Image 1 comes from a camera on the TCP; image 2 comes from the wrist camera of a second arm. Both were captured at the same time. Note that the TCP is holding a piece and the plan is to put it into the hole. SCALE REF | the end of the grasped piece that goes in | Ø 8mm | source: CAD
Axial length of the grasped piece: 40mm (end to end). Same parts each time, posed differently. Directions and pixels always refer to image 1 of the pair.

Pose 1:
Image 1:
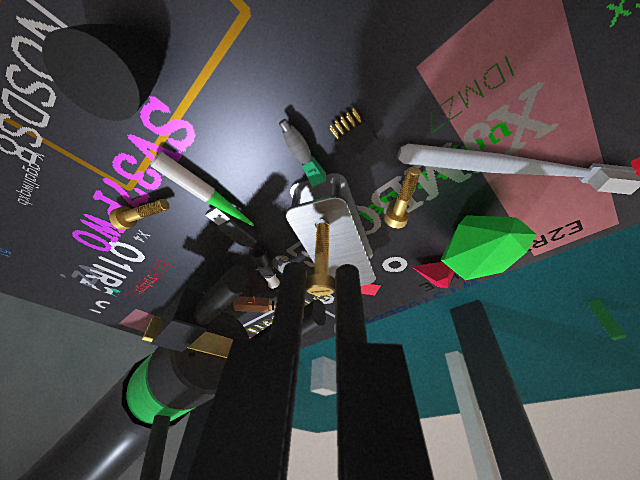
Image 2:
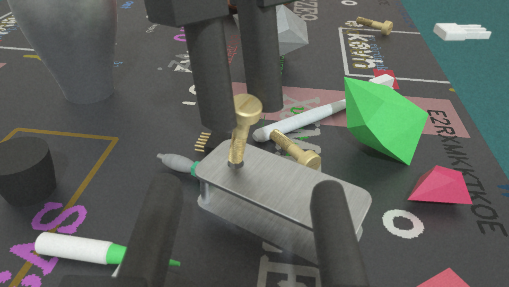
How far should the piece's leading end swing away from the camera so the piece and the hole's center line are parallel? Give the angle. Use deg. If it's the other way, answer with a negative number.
14
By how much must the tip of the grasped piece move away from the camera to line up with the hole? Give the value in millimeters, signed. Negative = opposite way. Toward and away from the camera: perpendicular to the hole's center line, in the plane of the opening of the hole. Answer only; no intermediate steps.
1.4
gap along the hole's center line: 2.1 mm

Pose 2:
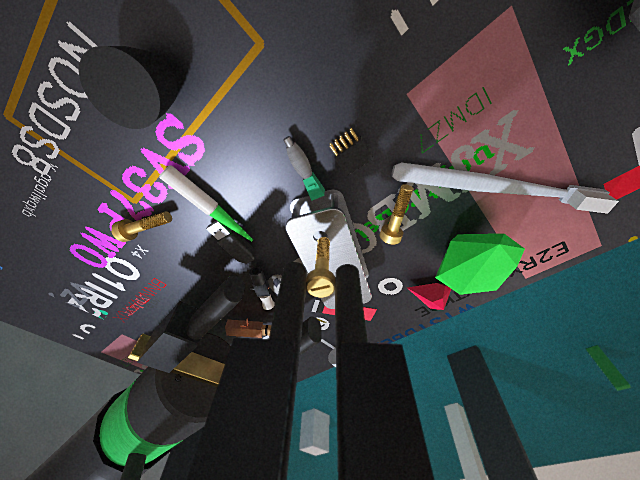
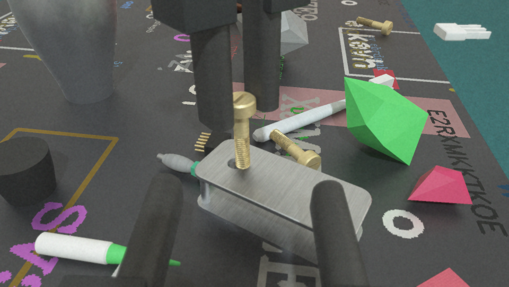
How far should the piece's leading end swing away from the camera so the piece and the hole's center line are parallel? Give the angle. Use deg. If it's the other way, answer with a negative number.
-3
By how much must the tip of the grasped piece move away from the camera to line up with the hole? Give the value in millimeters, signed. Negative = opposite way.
-3.5
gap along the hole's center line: 0.3 mm

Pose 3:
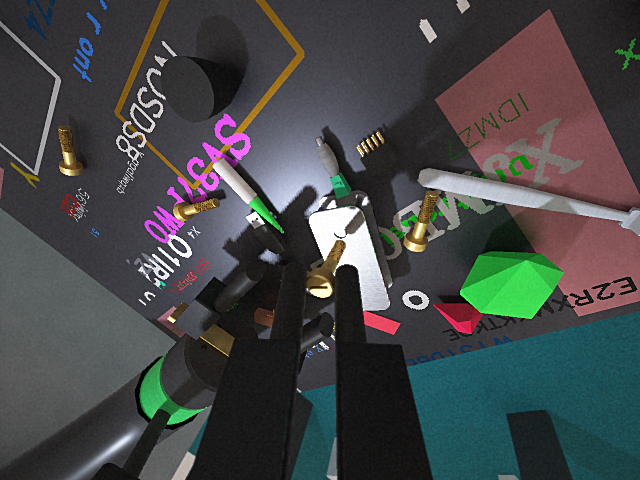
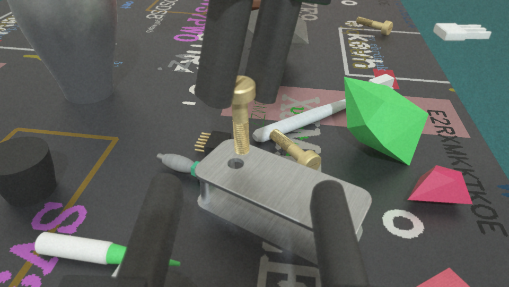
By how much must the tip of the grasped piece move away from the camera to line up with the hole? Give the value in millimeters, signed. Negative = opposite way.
-1.5
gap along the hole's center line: 9.1 mm

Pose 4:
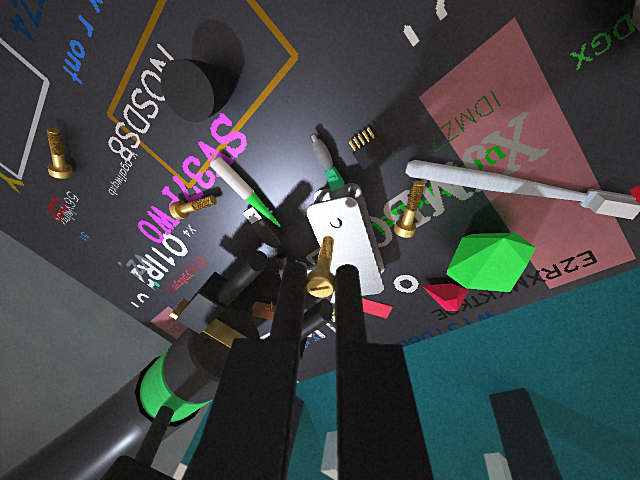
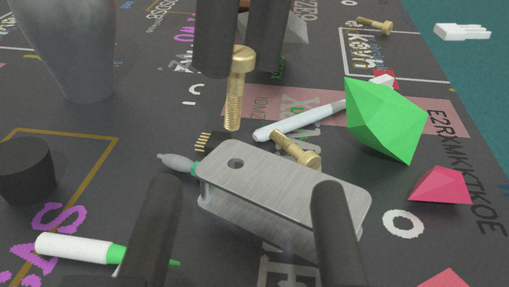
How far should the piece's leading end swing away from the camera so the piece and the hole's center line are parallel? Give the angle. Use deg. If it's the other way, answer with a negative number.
2
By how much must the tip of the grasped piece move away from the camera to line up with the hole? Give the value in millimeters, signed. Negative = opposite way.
1.1
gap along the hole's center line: 23.7 mm

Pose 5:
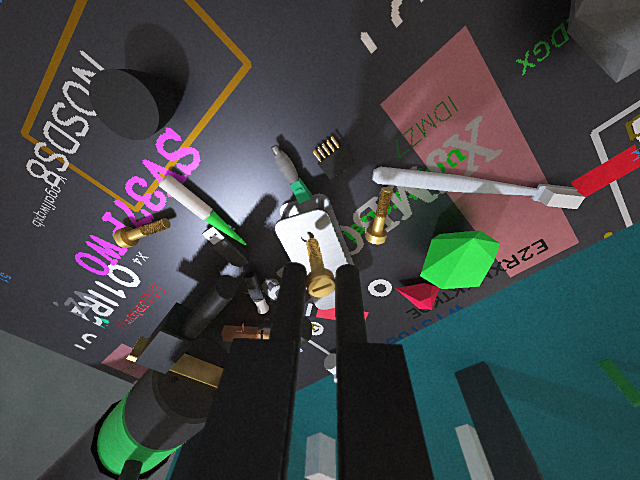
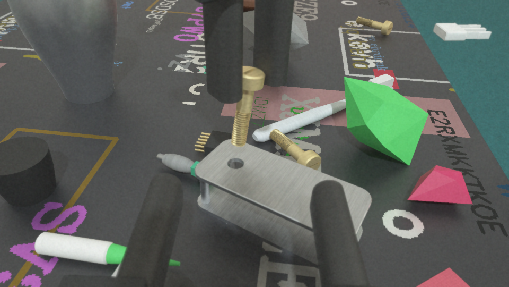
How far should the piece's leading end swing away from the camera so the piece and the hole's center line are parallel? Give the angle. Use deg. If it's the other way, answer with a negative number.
-1
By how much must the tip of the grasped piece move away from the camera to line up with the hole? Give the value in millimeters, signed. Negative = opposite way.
3.1
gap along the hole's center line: 10.3 mm

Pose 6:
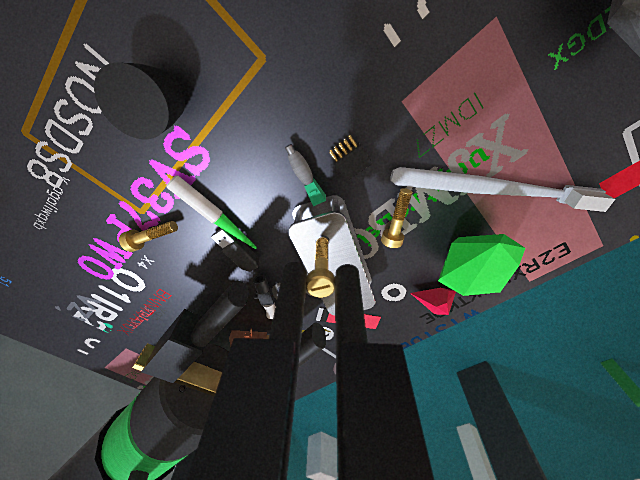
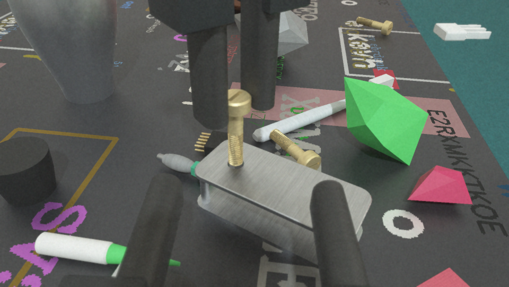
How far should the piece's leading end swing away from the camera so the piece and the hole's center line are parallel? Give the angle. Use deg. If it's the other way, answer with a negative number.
0
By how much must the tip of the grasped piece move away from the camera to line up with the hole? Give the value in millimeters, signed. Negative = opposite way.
0.0
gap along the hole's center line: 1.3 mm
